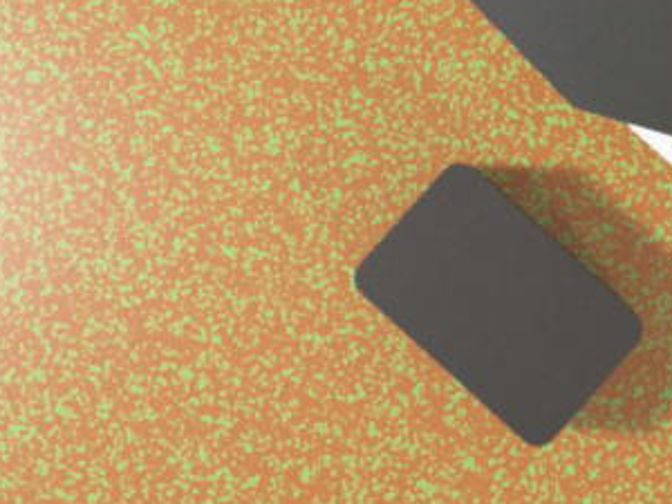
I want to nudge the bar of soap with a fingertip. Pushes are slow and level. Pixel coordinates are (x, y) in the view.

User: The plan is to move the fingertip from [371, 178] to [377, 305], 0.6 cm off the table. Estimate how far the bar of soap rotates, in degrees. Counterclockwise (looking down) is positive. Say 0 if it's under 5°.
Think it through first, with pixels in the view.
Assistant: In the view, it goes mostly down.
The center of mass is at [499, 298].
The push's line passes left of the center of mass.
Pushing down, left of the center of mass, turns it counterclockwise.
Answer: 24
